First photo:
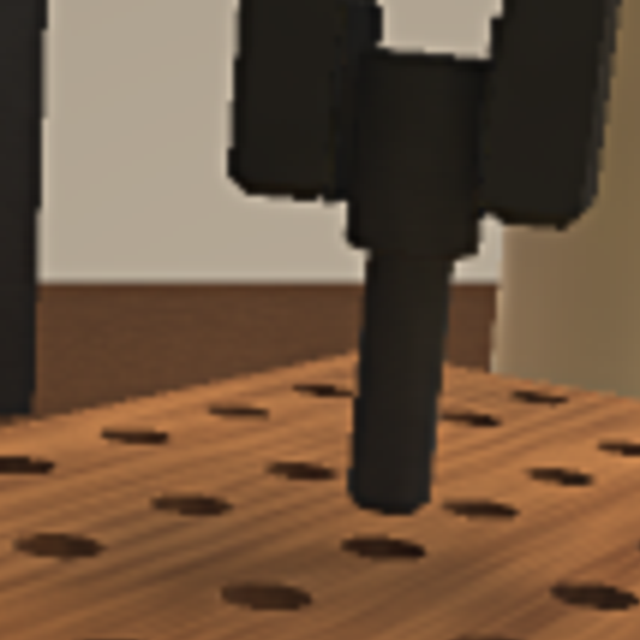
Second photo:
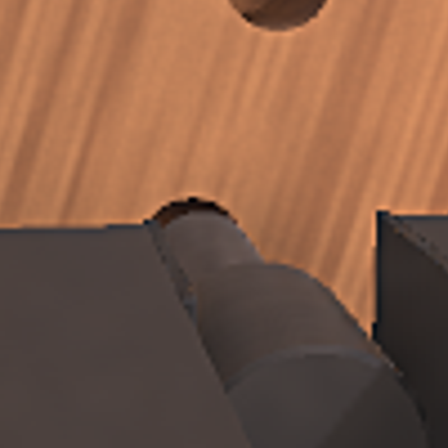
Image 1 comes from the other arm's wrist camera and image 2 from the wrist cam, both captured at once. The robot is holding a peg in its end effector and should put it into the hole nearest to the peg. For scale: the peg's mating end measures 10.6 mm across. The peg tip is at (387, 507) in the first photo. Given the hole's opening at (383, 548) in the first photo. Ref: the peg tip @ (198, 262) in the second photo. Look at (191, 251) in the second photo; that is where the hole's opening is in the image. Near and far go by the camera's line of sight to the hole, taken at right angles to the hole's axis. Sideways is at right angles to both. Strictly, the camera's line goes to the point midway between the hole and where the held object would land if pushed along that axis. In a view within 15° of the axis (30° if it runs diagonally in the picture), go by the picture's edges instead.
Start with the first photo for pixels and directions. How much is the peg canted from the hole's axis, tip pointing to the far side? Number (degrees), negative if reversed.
0
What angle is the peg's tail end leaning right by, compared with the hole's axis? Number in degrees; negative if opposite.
0
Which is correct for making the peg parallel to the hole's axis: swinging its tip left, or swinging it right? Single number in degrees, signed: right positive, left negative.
0
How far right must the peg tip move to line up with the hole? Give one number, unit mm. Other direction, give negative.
0.0
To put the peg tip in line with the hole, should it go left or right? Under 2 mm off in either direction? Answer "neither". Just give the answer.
neither
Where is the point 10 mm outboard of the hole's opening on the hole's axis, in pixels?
(390, 471)
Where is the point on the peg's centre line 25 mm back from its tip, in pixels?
(405, 309)
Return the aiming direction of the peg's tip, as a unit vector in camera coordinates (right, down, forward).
[-0.09, 0.94, 0.33]
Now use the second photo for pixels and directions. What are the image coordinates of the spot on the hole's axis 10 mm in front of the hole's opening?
(204, 276)
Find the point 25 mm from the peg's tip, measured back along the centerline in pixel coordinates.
(238, 335)
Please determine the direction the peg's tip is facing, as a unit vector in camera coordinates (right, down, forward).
[-0.02, -0.15, 0.99]
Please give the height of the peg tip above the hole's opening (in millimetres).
5.3
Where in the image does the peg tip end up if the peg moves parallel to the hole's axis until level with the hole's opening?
(191, 249)
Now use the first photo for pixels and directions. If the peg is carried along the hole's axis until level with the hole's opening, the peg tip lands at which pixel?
(383, 548)
